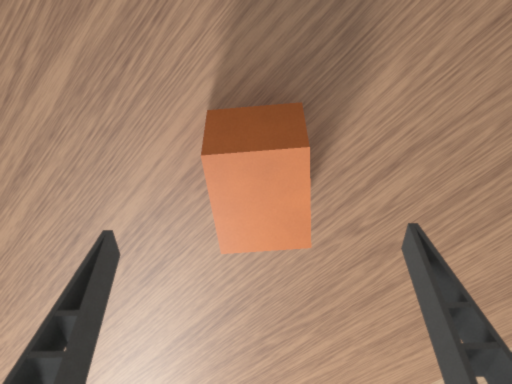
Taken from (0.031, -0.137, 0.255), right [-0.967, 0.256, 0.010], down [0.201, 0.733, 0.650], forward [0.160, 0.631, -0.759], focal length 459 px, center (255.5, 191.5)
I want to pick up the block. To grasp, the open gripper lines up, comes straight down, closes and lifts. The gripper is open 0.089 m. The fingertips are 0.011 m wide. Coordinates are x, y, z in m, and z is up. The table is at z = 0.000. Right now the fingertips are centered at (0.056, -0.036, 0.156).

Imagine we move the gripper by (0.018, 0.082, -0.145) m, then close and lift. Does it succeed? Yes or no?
Yes

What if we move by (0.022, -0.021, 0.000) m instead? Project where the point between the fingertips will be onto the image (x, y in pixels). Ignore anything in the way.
(167, 204)

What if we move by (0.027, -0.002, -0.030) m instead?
(185, 189)
